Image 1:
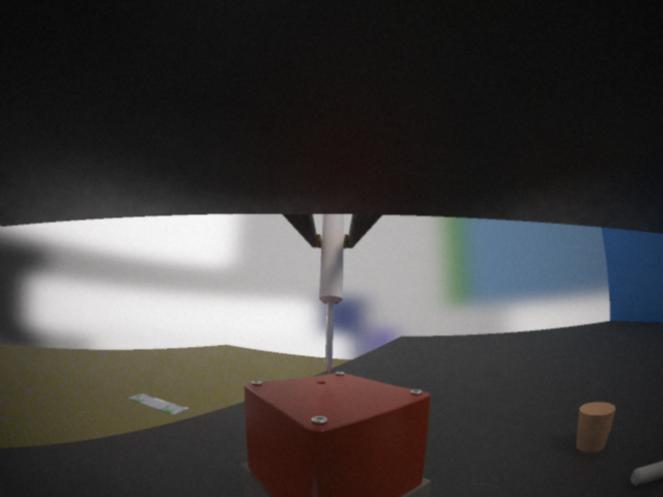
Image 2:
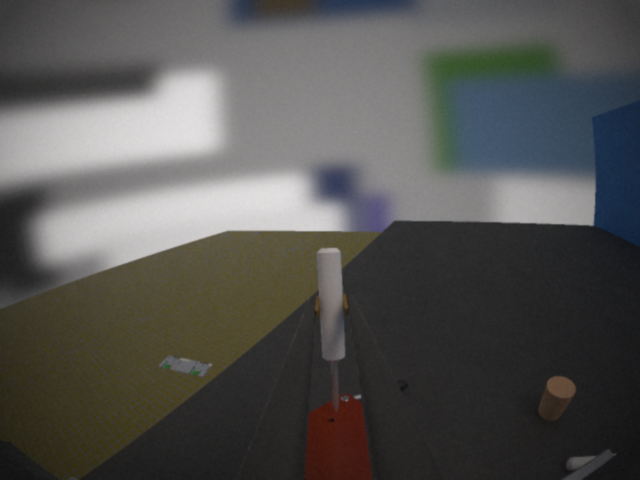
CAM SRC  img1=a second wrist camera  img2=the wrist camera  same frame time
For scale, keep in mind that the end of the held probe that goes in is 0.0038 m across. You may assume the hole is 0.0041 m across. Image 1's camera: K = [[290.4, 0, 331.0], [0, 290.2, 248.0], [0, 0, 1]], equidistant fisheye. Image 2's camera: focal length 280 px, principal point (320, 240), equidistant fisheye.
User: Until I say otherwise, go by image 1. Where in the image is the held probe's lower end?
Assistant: (328, 373)
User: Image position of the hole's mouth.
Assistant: (321, 382)
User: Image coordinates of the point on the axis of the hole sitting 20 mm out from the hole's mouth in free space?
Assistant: (321, 342)
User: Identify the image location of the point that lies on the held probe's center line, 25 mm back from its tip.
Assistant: (330, 324)
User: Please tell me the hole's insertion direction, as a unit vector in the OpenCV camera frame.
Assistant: [-0.01, 0.98, -0.21]
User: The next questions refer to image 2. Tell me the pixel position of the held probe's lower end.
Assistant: (336, 412)
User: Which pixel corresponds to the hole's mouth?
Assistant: (331, 419)
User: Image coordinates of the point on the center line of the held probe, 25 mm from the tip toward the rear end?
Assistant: (334, 376)
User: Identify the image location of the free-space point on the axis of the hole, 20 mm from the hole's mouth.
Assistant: (329, 397)
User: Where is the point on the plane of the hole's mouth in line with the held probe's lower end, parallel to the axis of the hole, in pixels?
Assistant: (336, 416)
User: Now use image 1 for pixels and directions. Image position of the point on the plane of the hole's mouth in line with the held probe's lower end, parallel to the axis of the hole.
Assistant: (328, 381)
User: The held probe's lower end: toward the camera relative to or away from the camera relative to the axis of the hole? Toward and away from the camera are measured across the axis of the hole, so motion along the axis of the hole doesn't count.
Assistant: Away
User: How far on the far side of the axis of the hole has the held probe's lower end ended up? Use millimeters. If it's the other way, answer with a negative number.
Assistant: 2.6
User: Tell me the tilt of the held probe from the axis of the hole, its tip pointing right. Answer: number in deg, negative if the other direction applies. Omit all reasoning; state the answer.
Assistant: -1
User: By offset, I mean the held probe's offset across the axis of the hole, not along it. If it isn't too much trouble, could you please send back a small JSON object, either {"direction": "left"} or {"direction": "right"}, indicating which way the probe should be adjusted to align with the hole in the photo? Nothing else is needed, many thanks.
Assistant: {"direction": "left"}
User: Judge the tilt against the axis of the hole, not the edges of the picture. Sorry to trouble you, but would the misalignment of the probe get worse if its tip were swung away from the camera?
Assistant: No
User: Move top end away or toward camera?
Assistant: toward
